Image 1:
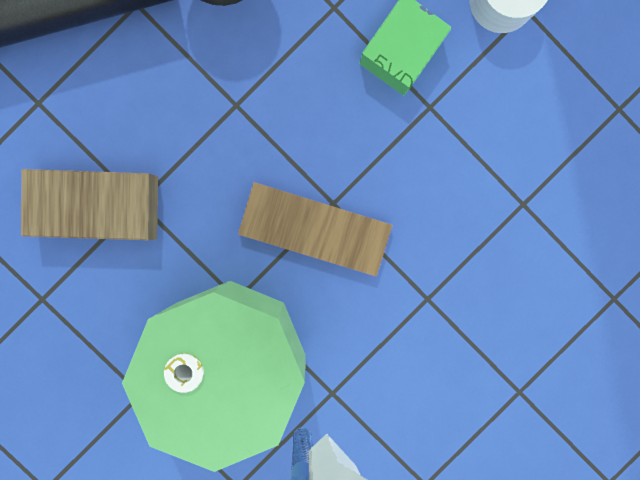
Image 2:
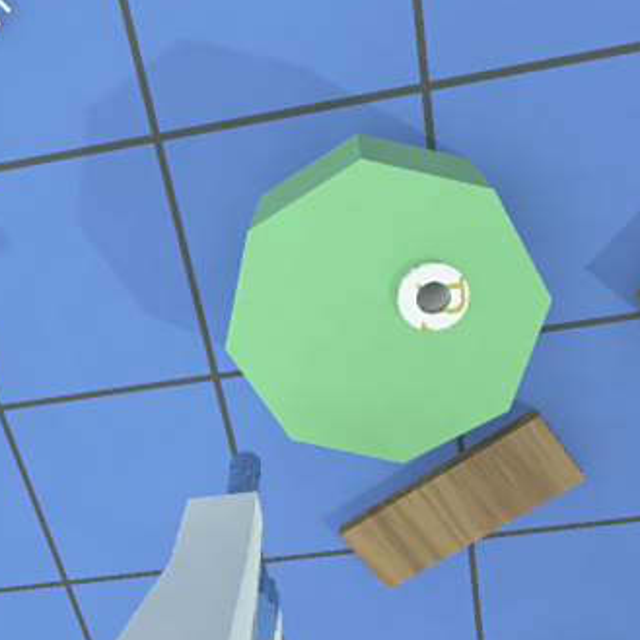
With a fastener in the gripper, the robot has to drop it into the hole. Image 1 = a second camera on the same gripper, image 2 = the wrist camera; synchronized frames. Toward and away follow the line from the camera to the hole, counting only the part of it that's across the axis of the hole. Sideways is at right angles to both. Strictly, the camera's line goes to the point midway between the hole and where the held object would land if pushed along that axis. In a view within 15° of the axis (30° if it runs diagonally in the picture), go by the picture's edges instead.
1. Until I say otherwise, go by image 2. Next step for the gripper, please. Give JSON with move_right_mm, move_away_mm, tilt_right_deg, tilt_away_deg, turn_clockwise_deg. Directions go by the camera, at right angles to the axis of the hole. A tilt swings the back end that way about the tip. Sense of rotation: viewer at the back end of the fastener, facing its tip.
{"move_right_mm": 35.8, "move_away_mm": -26.0, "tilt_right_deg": -2, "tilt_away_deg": -3, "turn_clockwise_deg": 0}
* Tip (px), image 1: (302, 436)
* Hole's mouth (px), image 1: (183, 373)
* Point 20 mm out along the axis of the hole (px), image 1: (162, 397)
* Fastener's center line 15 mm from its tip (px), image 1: (302, 460)
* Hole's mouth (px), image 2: (433, 298)
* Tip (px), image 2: (245, 463)
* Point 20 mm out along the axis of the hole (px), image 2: (445, 337)
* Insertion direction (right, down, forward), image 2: [0.06, -0.46, 0.89]
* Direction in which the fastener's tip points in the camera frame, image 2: [0.02, -0.51, 0.86]
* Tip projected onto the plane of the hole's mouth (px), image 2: (254, 418)
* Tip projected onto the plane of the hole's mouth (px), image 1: (303, 410)

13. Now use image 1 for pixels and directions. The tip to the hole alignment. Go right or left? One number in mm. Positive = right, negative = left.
-44.1

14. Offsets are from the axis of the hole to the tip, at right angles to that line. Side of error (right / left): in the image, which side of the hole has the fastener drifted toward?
Right
